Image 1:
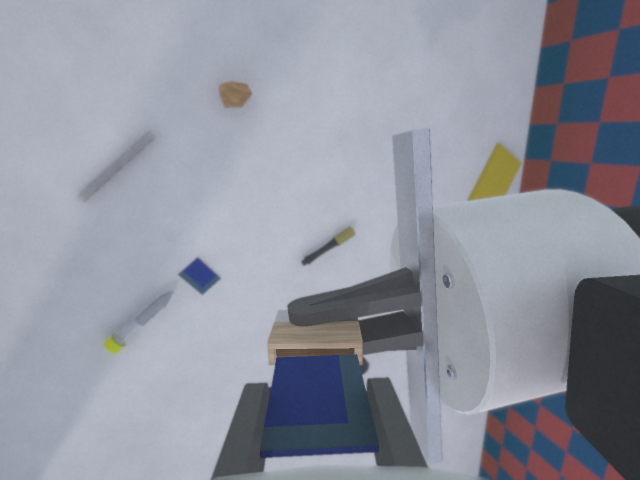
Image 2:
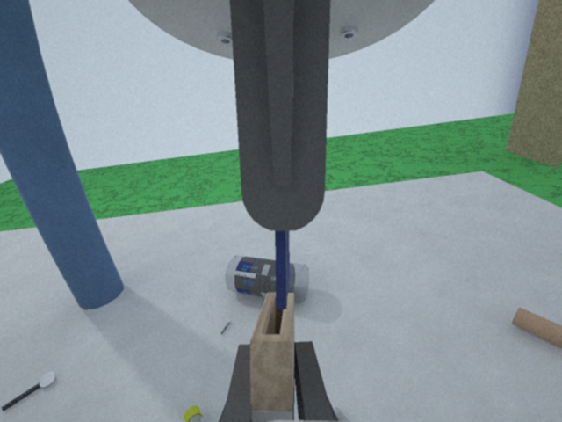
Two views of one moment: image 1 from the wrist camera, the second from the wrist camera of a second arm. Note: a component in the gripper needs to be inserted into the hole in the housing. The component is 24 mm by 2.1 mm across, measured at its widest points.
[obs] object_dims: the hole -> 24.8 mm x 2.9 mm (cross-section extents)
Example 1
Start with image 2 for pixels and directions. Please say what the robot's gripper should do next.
Swing the component's tail end 2.9 degrees to the far side, pivoting on its leading end. Move the component 1.8 mm left and 1.0 mm to the far side. Then guide it straight in.
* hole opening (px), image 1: (315, 354)
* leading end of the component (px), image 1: (317, 358)
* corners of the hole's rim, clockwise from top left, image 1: (275, 350), (354, 349), (354, 357), (276, 358)
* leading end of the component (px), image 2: (284, 289)
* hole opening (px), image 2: (276, 310)
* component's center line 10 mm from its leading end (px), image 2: (283, 248)
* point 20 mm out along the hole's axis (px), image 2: (276, 228)
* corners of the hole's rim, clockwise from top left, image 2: (274, 294), (285, 294), (279, 333), (265, 332)
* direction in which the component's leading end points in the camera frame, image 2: [0.02, 1.00, 0.05]
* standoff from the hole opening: 5.4 mm
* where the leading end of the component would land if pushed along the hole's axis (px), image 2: (284, 311)
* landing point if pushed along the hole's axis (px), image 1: (317, 348)
